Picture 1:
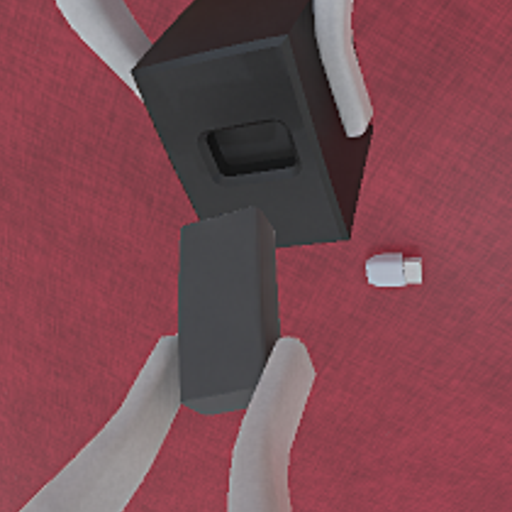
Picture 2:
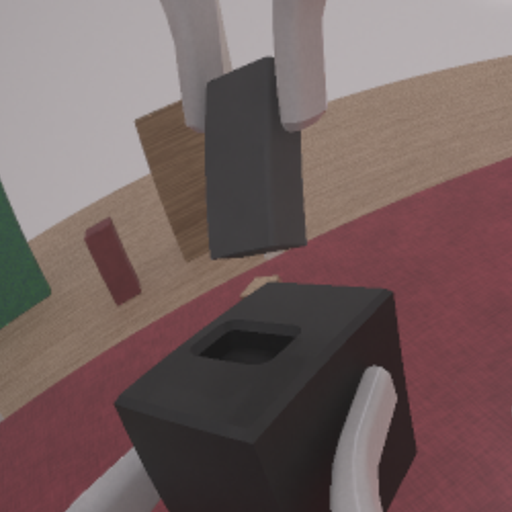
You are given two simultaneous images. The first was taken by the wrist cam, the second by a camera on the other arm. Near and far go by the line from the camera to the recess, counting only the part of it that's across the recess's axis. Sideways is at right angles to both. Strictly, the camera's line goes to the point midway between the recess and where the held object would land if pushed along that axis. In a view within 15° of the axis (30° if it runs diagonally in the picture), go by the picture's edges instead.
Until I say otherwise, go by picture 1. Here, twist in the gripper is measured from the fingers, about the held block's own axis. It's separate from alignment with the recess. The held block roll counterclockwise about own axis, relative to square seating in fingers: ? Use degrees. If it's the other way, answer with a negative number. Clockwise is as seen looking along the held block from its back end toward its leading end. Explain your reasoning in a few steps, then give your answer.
Across its leading end, its midline runs from [189, 239] to [267, 219]
Square in the fingers, that would run from [191, 240] to [266, 217]
So it's rolled about 4° clockwise
=> -4

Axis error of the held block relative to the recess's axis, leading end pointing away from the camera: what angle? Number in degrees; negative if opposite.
-9

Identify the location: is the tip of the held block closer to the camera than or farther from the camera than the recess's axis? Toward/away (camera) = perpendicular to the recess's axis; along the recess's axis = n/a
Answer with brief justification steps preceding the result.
Picture 1: leading end at [227, 229], recess at [248, 154]
Picture 2: leading end at [257, 252], recess at [243, 340]
Let g be the gap along the axis, d the offset away from picture 1's camera, and s the offset to the right in picture 1
s ≈ 1.8 mm
In picture 1 it looks 14.0 mm out along the axis: 0.65 g + 0.76 d - 0.01 s = 14.0
In picture 2 it looks 14.0 mm out along the axis: 0.91 g + 0.04 d + 0.41 s = 14.0
Solving: g = 14.3 mm, d = 6.2 mm
=> Farther
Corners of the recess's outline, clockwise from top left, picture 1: [200, 138], [280, 124], [296, 171], [220, 182]
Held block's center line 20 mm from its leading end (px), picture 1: [229, 329]
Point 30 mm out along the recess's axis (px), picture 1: [202, 268]
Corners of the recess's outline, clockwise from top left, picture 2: [192, 350], [228, 322], [297, 329], [262, 361]
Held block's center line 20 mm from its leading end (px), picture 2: [252, 141]
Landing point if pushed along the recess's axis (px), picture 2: [273, 325]
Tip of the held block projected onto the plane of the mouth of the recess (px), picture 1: [247, 180]
